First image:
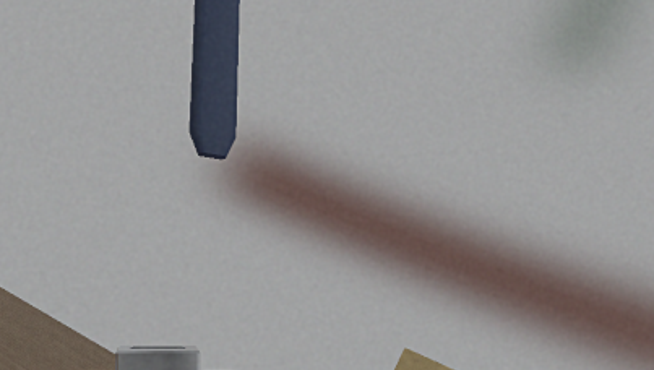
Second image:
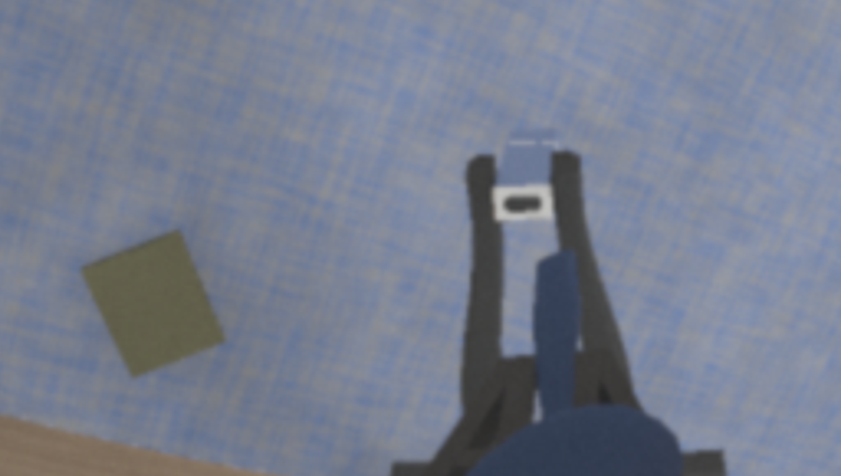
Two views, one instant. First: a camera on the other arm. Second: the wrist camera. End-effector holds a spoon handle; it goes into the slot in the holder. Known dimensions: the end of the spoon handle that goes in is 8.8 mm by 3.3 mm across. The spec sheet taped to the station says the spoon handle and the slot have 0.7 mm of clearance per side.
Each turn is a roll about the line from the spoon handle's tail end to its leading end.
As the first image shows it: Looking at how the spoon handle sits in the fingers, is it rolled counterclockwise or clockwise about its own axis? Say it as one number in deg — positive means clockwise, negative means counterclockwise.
15
